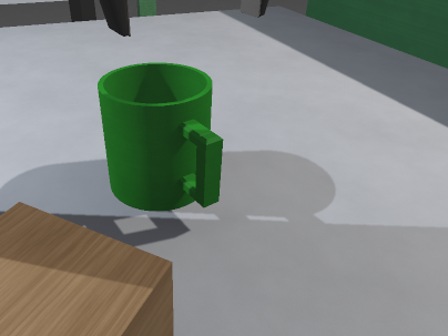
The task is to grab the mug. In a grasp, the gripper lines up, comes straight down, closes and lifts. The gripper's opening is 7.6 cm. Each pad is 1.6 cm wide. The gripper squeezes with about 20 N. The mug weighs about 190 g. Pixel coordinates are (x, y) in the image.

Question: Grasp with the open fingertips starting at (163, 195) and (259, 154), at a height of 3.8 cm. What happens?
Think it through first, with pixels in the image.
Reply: Way in: clear.
The fingers overlap it by 3.0 cm from their tips.
Width at the pads: 1.2 cm
Once gripped, the pads press on it head-on.
Weight: about 190 g
Center of mass: (162, 145), 5.3 cm horizontally from the middle of where it's gripped
The pads can hold that.
Answer: It's held firmly, and lifts cleanly.
